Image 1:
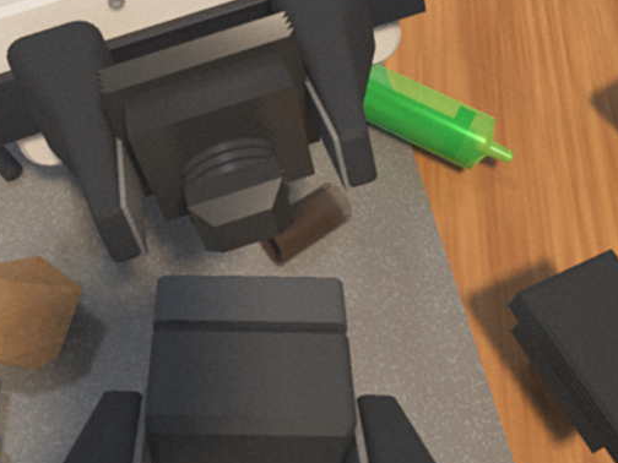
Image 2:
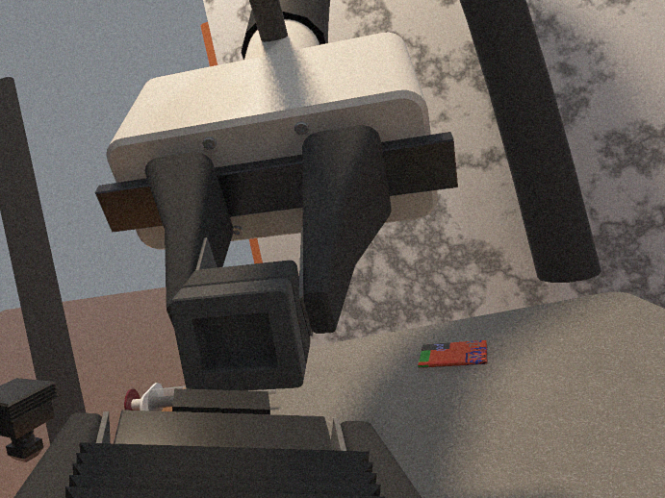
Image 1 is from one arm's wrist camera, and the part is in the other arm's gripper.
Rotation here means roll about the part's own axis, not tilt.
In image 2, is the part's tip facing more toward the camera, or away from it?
away
